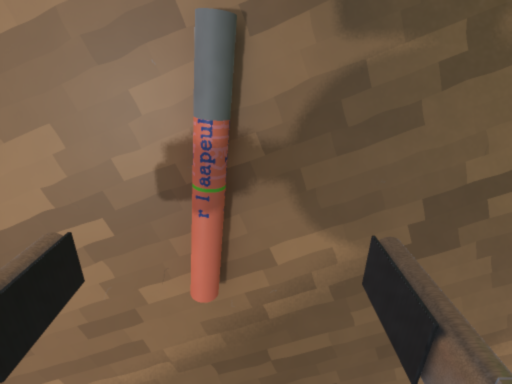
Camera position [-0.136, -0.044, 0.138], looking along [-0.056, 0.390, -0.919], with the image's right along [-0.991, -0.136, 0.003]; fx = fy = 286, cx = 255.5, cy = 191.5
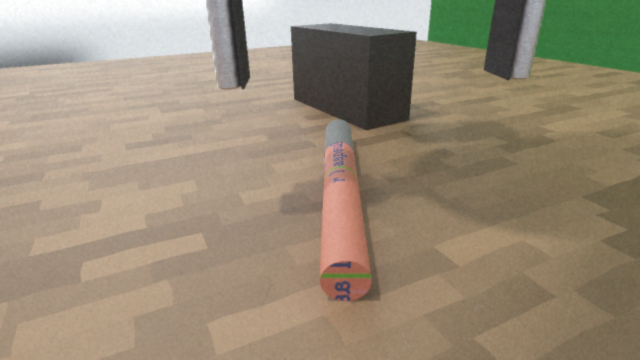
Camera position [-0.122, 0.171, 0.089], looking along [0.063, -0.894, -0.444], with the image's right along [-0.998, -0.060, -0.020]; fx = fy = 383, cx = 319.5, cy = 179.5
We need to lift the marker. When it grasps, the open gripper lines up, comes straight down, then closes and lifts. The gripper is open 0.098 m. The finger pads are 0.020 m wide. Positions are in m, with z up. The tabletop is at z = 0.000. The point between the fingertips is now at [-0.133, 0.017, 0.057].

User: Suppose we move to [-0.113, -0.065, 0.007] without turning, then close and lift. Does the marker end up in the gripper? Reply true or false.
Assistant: true

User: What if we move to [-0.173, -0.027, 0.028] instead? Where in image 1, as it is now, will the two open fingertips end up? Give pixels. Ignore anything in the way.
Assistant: [216, 129] and [472, 133]

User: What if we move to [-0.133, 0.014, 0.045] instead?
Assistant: [96, 231] and [356, 234]
